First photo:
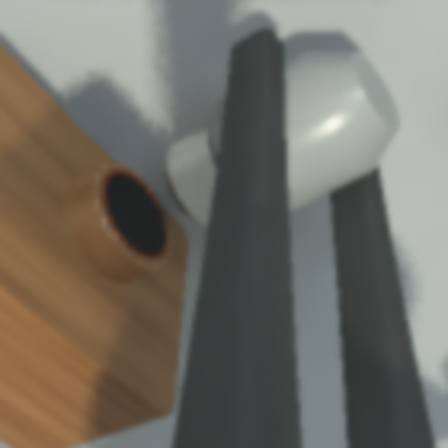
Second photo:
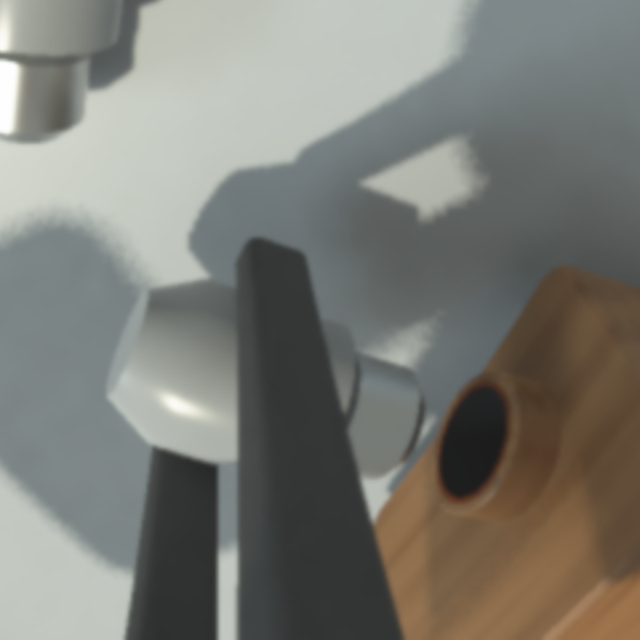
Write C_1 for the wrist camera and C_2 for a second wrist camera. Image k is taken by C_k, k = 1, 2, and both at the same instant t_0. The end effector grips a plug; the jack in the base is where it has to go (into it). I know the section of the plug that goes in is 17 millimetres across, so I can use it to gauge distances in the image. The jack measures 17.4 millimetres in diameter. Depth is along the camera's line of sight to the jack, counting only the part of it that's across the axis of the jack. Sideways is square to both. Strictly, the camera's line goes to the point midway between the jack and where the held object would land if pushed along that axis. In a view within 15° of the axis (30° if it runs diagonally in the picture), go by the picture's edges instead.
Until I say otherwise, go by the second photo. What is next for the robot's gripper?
It's lined up and straight, so push it straight in.
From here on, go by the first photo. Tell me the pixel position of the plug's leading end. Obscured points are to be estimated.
[185, 190]
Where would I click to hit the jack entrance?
[136, 214]
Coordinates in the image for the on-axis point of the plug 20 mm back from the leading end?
[276, 144]
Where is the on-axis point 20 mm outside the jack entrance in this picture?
[221, 171]
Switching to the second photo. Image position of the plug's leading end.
[402, 426]
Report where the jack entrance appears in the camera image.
[471, 441]
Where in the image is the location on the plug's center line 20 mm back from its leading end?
[272, 390]
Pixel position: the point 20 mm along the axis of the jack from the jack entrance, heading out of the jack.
[351, 413]
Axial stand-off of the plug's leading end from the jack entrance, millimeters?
11.9 mm
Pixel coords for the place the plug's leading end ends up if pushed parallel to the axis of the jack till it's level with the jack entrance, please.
[471, 442]
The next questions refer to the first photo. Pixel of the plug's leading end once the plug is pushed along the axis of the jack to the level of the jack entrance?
[136, 215]
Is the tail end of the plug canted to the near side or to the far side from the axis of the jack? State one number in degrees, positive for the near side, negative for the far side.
0
